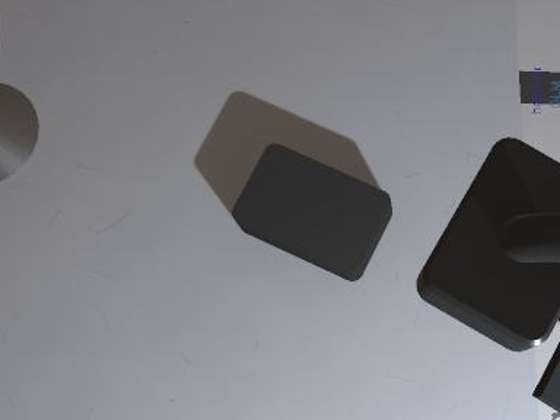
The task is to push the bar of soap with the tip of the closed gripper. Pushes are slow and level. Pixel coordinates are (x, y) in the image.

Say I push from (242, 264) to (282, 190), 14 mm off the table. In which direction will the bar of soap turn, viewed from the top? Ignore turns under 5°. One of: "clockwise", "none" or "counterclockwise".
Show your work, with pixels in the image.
In the image, it goes mostly up.
The center of mass is at (313, 212).
The push's line passes left of the center of mass.
Pushing up, left of the center of mass, turns it clockwise.
Answer: clockwise
